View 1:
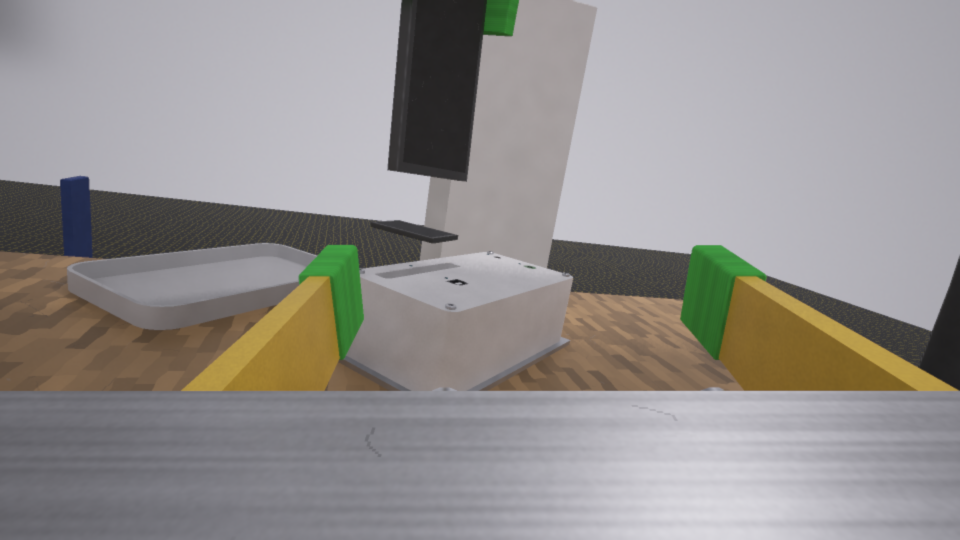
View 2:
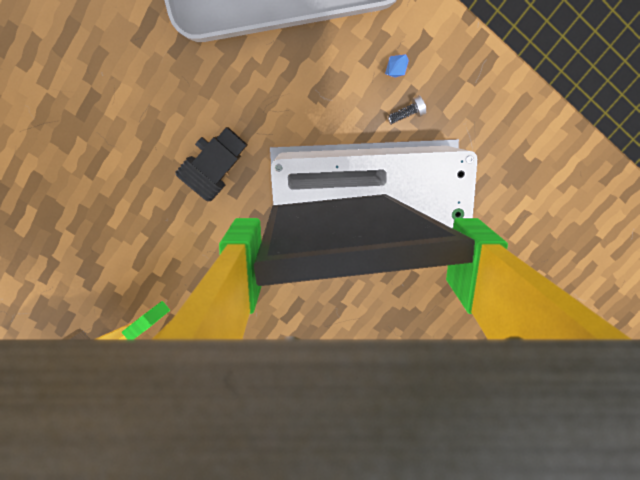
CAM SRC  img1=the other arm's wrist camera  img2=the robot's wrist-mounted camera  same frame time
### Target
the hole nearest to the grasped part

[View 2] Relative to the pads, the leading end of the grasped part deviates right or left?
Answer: Left
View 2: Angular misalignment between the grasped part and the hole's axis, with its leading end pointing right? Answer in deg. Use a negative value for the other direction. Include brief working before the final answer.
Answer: Leading end at [330, 206]
50 mm back along its center line: [341, 223]
If it were straight, that would be at [336, 232]
The difference has a component of 4.6 px right
At about 2.3 px/mm, that's 4.6 / 2.3 = 2.0 mm
Its rear end leans asin(2.0 / 50) = 2° that way, so its leading end points left
=> -2
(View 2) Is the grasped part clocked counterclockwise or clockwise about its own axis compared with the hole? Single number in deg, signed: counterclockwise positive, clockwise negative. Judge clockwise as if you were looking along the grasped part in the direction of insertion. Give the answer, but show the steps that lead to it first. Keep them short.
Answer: Across its leading end, its midline runs from [272, 211] to [387, 200]
Matched to the hole, that would run from [272, 209] to [387, 203]
So it's rolled about 3° counterclockwise
=> +3
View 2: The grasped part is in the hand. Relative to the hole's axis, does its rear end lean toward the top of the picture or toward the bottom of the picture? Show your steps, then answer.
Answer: Leading end at [330, 206]
50 mm back along its center line: [341, 223]
If it were straight, that would be at [336, 232]
The difference has a component of 8.5 px toward the top of the picture
At about 2.22 px/mm, that's 8.5 / 2.22 = 3.8 mm
Its rear end leans asin(3.8 / 50) = 4° that way, so its leading end points toward the bottom of the picture
=> Up
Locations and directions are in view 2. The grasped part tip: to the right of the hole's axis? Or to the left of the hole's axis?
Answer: Left
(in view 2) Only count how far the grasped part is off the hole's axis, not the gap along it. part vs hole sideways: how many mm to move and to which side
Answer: 7.9 mm, right
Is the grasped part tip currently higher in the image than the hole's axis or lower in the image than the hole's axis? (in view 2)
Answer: Lower
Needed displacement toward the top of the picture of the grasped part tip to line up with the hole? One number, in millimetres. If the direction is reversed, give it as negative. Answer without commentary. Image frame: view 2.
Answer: +5.4
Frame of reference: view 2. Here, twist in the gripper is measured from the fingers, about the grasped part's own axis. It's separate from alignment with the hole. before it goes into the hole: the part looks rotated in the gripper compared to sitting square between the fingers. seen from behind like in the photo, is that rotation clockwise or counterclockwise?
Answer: counterclockwise
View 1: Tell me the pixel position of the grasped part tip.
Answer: [430, 176]
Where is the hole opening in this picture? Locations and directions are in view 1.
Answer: [421, 269]
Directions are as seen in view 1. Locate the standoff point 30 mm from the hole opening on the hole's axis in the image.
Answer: [427, 221]
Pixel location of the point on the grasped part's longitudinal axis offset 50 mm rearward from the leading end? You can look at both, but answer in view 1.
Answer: [440, 83]
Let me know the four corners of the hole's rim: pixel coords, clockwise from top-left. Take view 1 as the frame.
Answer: [372, 273], [449, 261], [462, 266], [386, 278]
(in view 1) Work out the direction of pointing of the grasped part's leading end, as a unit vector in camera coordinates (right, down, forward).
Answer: [-0.12, 0.98, 0.16]
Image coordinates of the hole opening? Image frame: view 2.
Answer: [337, 179]
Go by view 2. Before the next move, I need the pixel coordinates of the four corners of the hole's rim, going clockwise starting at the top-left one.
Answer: [287, 173], [386, 169], [386, 185], [288, 189]
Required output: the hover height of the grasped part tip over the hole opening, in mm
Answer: 56.7 mm
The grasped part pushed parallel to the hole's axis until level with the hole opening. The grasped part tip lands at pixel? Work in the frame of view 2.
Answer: [325, 187]
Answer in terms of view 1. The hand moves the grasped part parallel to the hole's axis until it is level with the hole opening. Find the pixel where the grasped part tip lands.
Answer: [418, 273]
